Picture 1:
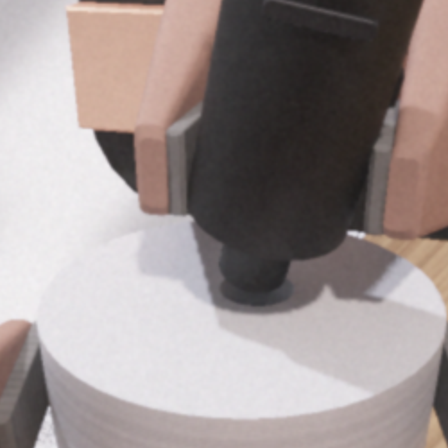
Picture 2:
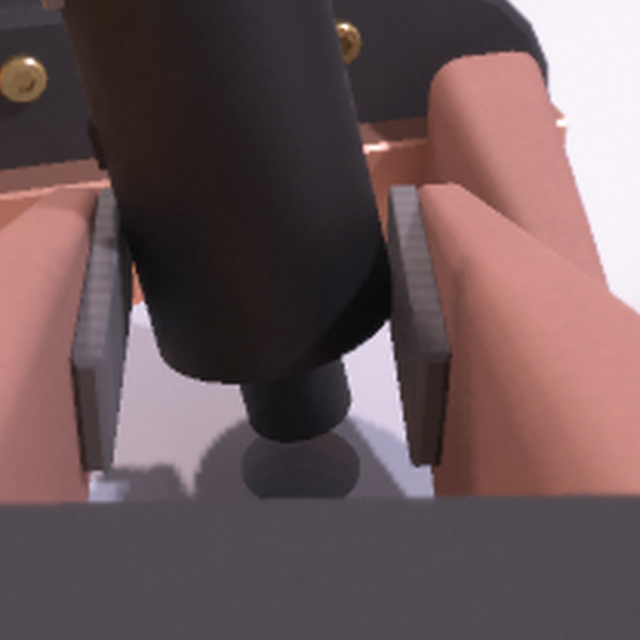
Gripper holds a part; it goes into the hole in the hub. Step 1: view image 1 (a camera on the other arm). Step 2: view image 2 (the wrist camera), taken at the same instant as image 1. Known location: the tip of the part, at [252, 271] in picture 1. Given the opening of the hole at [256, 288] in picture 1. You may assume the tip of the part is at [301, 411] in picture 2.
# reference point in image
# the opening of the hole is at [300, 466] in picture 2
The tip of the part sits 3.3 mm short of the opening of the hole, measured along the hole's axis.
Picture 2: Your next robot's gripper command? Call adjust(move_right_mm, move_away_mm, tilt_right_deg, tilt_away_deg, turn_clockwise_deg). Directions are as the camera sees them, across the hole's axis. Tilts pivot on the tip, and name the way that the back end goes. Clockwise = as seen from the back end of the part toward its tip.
adjust(0.0, -2.4, 13, -8, 0)
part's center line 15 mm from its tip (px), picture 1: [280, 159]
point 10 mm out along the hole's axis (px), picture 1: [258, 211]
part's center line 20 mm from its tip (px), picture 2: [240, 177]
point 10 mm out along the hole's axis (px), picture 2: [302, 364]
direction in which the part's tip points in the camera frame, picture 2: [0.22, 0.90, 0.39]
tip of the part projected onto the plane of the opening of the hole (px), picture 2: [300, 444]
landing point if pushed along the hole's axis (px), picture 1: [251, 296]
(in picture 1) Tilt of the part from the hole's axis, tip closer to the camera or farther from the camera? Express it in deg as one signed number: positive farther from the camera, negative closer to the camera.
11
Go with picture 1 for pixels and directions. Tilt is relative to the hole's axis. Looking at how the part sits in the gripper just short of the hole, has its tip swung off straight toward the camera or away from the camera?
Its tip has swung 11° away from the camera.
